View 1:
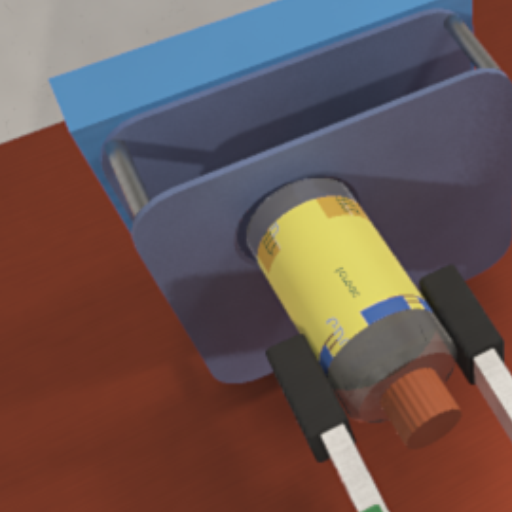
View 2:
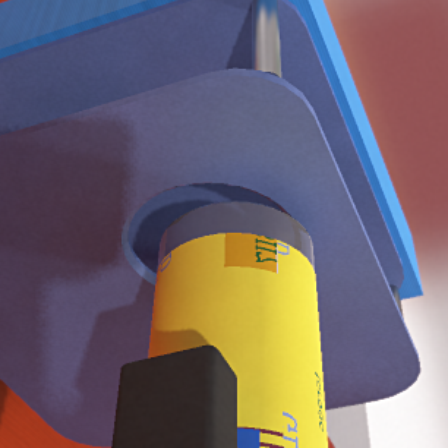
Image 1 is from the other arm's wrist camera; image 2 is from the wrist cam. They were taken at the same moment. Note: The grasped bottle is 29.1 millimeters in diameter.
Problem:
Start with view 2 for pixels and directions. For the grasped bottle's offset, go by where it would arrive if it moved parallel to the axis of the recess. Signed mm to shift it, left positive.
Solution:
5 mm

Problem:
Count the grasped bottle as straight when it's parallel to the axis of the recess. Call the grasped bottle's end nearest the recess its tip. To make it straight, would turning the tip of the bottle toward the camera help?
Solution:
No

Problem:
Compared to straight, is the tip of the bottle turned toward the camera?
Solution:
Yes

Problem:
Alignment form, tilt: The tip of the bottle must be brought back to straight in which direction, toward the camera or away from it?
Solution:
The tip must be brought back 3° away from the camera.

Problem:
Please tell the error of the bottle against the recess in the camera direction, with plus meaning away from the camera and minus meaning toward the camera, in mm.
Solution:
-2 mm

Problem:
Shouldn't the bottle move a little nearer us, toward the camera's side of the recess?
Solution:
No
